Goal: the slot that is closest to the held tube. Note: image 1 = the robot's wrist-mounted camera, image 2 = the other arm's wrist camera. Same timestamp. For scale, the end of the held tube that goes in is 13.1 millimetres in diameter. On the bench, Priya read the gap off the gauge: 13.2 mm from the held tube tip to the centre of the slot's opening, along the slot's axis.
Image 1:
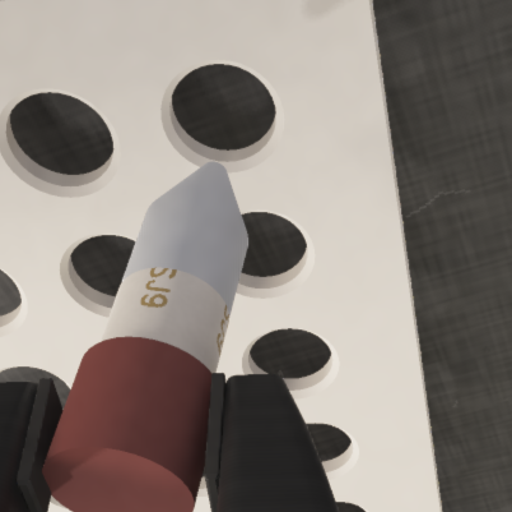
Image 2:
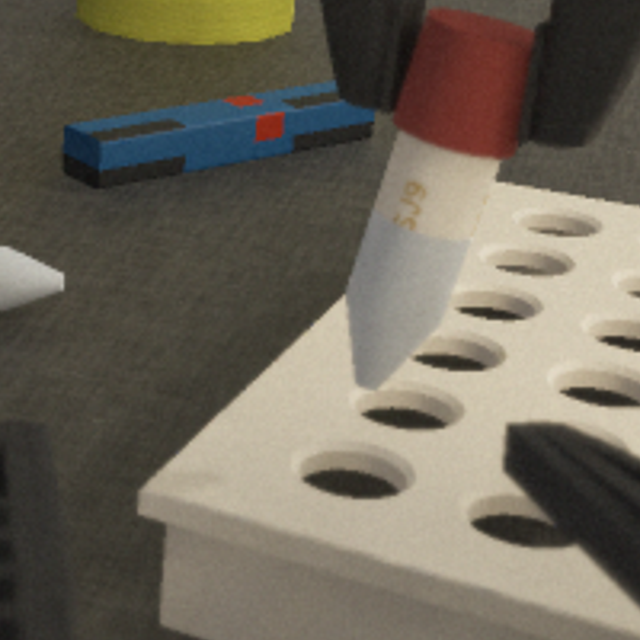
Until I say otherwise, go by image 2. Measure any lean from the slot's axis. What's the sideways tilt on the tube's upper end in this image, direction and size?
Right, 11°
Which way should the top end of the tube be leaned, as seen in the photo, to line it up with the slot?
Left
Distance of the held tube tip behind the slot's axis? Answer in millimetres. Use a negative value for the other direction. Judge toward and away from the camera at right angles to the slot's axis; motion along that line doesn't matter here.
0
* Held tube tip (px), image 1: x=214, y=171
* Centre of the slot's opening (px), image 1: x=222, y=118
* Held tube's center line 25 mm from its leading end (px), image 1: x=173, y=311
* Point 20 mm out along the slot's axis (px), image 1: x=215, y=201
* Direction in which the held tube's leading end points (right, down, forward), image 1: [0.12, -0.82, 0.57]
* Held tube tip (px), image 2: x=366, y=384
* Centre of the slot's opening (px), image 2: x=353, y=468
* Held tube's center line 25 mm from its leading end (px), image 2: x=424, y=216
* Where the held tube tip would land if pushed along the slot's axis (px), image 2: x=355, y=469
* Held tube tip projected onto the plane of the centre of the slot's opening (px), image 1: x=220, y=119
